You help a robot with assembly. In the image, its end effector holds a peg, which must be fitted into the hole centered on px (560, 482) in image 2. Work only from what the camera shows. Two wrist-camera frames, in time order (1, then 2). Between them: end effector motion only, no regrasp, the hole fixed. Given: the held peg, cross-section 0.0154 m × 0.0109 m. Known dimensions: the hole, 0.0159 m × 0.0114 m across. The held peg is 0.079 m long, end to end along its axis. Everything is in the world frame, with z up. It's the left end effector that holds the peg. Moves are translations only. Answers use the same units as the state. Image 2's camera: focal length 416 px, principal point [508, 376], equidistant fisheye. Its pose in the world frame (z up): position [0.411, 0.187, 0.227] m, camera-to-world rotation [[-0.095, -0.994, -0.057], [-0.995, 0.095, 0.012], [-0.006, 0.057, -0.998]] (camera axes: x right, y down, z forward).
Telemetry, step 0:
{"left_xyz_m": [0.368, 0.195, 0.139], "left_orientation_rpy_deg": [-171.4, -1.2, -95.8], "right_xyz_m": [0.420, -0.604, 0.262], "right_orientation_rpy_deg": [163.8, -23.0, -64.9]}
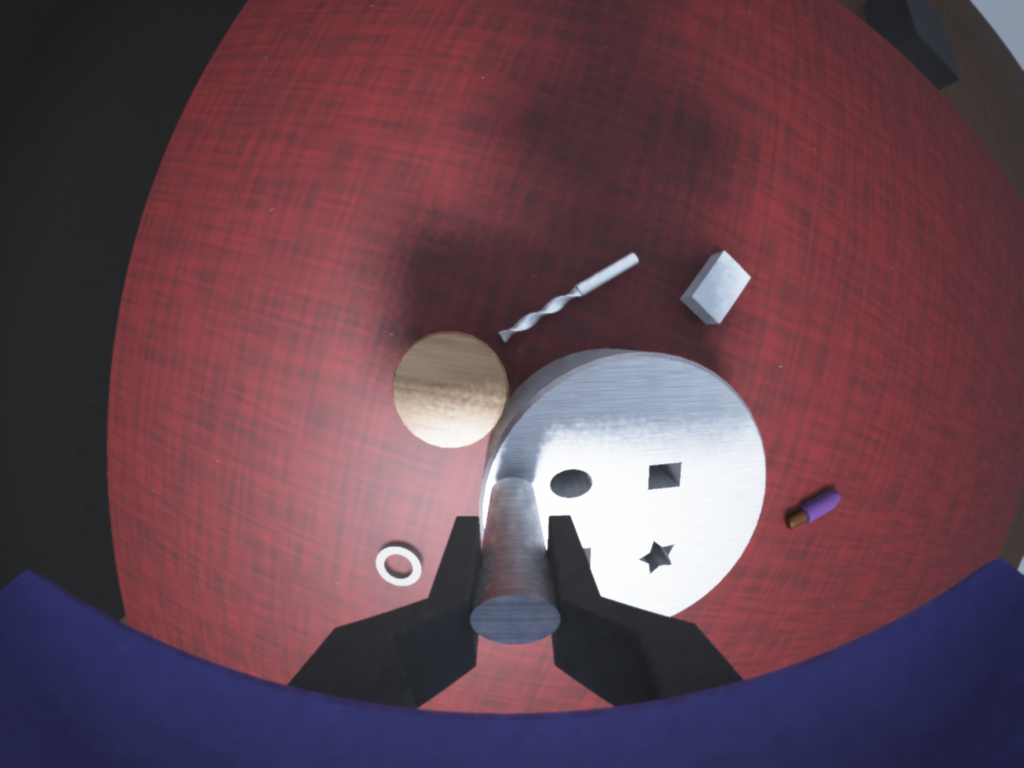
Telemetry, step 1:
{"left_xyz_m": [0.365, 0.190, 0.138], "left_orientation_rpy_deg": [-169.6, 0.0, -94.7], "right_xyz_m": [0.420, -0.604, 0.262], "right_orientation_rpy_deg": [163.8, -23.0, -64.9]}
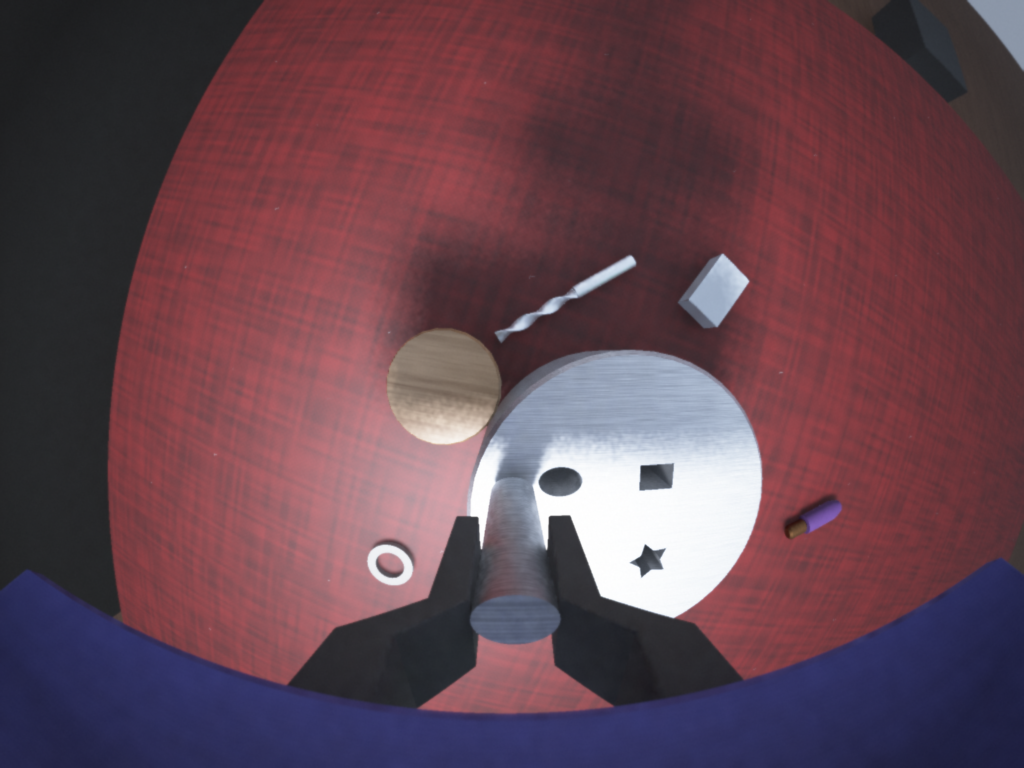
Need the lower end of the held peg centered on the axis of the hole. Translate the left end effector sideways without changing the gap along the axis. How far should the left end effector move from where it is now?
[0.000, -0.018, 0.000]

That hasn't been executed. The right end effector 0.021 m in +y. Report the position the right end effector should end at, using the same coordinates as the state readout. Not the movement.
[0.420, -0.583, 0.262]
